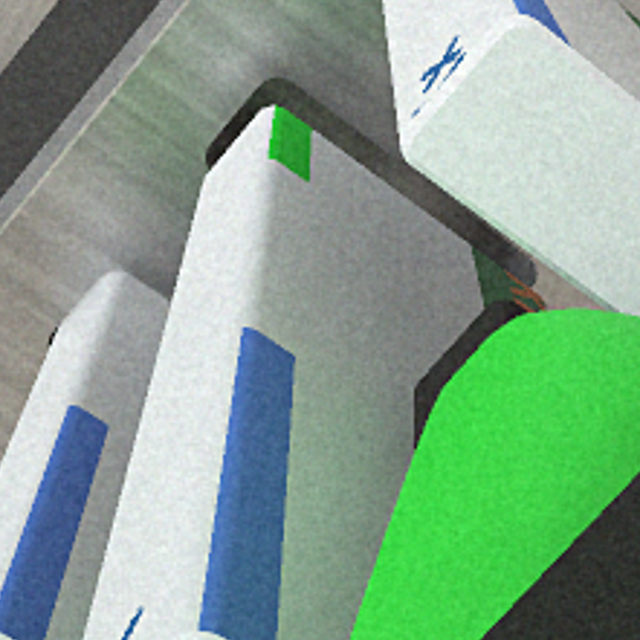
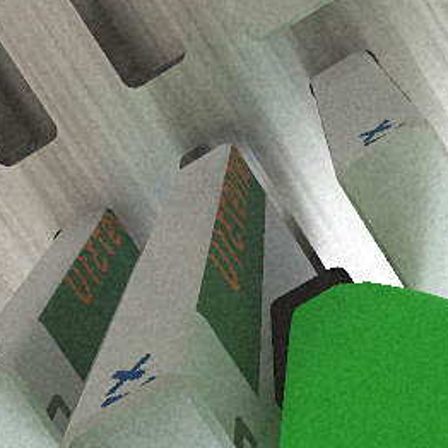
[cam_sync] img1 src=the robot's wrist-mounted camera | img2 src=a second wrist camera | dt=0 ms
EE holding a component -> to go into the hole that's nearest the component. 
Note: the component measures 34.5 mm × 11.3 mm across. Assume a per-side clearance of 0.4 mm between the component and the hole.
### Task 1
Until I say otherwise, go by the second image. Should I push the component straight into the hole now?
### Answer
Yes. It's lined up and straight, so push it straight in.
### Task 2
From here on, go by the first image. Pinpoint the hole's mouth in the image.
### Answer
(375, 217)
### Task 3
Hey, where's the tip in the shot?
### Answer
(378, 245)
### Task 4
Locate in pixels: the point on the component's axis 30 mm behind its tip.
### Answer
(391, 451)
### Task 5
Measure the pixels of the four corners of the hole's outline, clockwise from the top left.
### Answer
(273, 68), (546, 270), (470, 355), (196, 160)
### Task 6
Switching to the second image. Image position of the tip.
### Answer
(258, 243)
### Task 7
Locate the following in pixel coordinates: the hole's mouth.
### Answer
(259, 228)
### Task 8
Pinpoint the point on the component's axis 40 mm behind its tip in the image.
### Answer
(249, 405)
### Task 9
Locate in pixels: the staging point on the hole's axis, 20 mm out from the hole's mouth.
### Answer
(256, 285)
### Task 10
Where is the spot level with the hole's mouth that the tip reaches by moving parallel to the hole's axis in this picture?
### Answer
(259, 228)
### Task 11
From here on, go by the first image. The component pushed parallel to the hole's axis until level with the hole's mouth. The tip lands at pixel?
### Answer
(376, 217)
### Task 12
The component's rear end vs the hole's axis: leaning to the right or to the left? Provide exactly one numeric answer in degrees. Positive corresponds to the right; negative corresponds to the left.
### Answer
0
